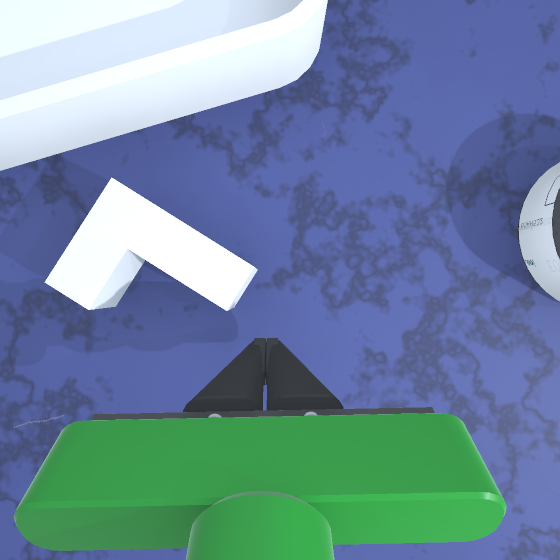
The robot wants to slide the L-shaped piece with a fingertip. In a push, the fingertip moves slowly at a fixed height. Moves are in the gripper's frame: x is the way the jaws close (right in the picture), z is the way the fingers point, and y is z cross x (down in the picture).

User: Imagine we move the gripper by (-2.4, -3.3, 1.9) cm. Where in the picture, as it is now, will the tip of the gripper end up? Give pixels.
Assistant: (215, 266)

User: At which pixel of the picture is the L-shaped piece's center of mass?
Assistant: (154, 253)

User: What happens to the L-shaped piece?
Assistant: It slides, and turns counterclockwise by about 10° (seen from above).
